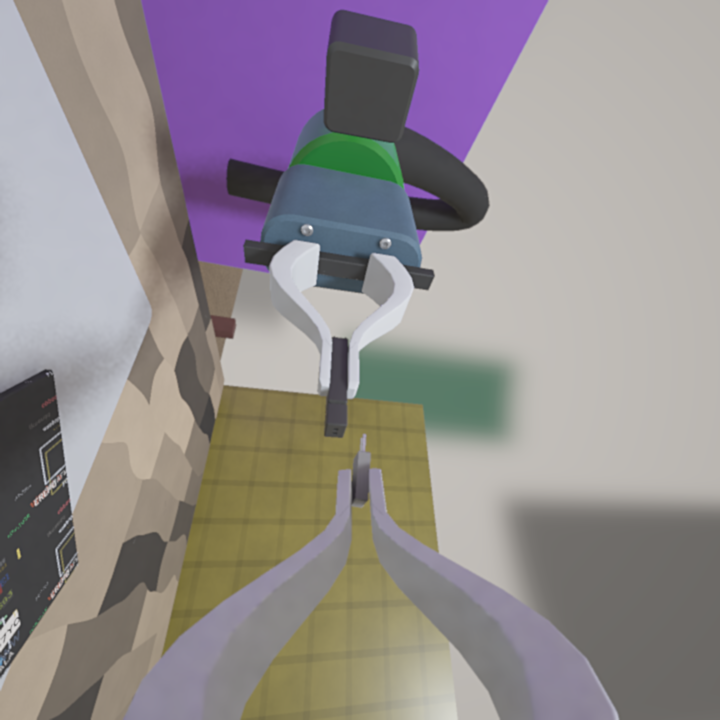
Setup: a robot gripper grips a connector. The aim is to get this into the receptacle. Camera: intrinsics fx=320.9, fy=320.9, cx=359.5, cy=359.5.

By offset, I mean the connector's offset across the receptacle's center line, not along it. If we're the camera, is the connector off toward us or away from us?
away from us

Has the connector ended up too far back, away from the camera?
Yes

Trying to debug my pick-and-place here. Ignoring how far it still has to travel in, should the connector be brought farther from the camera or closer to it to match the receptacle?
Closer

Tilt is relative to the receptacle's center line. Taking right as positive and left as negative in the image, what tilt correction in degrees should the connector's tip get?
-5°

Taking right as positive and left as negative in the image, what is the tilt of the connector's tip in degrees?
5°

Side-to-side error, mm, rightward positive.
8.6 mm

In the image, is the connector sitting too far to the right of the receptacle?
Yes

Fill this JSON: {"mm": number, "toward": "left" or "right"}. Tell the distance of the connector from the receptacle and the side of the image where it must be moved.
{"mm": 8.6, "toward": "left"}
